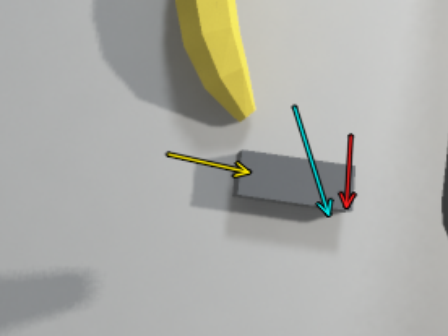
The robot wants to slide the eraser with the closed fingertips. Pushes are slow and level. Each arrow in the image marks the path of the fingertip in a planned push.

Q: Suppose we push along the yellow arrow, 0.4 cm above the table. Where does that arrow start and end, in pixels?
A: From [168, 154] to [248, 172]

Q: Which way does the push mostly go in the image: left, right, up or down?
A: right

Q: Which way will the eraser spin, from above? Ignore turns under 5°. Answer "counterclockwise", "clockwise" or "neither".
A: neither
